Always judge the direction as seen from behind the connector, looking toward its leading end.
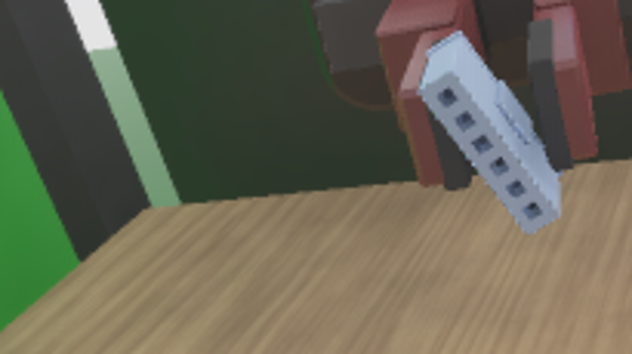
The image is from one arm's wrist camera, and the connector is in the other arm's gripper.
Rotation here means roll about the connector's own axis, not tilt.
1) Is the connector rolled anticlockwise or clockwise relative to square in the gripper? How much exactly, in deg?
Clockwise, 23°
